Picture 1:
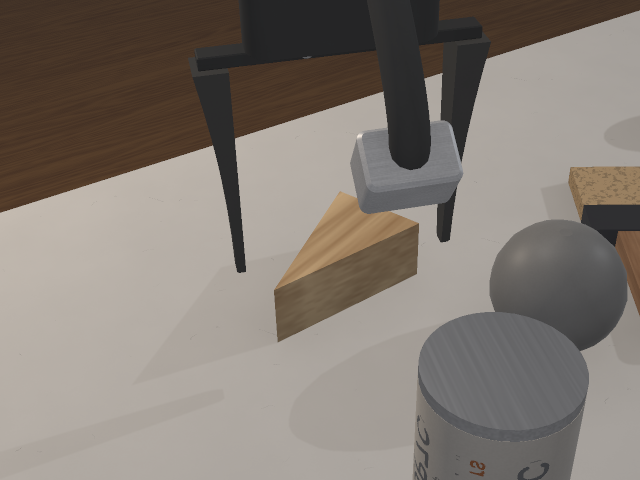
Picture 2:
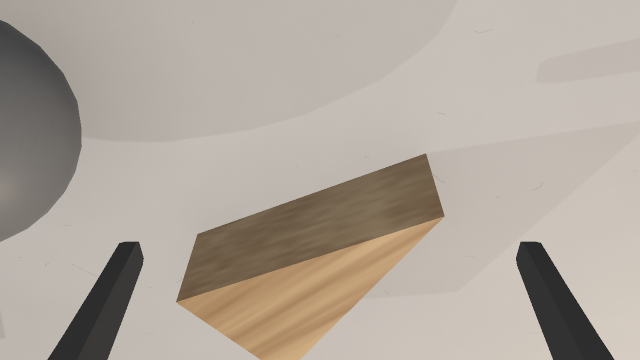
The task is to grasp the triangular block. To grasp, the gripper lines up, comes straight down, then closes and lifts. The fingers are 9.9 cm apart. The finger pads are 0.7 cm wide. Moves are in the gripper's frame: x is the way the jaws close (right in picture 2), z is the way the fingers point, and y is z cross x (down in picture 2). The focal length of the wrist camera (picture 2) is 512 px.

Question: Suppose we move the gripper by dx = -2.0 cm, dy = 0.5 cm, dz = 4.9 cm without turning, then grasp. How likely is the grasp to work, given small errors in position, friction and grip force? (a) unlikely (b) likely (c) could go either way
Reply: a
